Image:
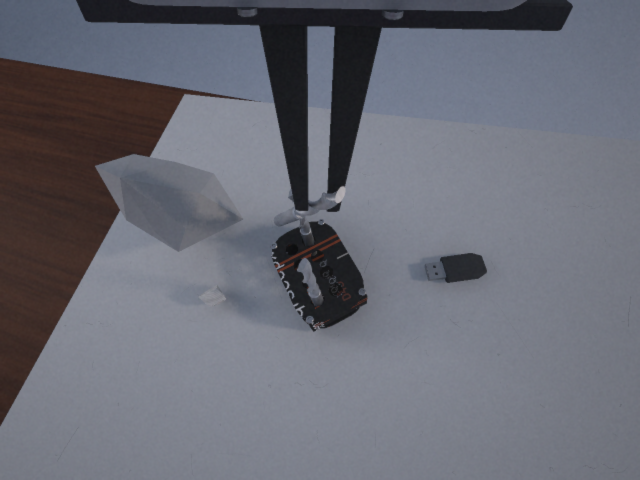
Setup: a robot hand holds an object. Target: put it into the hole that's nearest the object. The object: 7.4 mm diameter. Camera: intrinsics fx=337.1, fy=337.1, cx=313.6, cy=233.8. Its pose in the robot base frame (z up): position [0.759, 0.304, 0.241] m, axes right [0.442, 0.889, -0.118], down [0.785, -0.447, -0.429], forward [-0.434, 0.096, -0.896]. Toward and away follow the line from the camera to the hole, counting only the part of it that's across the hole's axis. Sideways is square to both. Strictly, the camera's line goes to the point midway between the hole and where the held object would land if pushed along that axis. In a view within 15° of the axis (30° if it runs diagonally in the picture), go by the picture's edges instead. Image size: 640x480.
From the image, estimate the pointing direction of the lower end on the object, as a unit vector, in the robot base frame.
[-0.50, -0.27, -0.82]
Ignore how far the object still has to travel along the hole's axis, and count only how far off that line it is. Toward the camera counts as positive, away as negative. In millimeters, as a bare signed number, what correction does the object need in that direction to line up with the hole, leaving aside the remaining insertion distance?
4.6
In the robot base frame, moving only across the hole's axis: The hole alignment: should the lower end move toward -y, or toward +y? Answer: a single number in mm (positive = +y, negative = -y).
-0.5
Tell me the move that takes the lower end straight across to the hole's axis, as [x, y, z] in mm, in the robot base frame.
[4.6, -0.5, 0.0]
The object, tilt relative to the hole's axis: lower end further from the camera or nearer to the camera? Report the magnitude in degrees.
further, 30.9°
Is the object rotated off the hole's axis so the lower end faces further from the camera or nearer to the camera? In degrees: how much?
further, 30.9°
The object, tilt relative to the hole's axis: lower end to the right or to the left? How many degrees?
left, 16.9°
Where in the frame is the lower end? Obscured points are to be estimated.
(279, 220)
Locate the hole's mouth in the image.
(291, 249)
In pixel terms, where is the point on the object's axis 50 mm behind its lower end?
(307, 208)
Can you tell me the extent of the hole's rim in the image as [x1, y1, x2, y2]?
[285, 243, 298, 255]
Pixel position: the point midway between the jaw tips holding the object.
(317, 207)
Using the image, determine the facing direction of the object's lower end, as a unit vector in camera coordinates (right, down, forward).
[-0.37, 0.08, 0.93]
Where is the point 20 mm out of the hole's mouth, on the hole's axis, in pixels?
(286, 237)
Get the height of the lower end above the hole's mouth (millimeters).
35.4 mm
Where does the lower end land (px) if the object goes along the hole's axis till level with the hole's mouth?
(289, 243)
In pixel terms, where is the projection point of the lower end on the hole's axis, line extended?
(281, 226)
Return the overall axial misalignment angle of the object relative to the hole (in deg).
34.9°
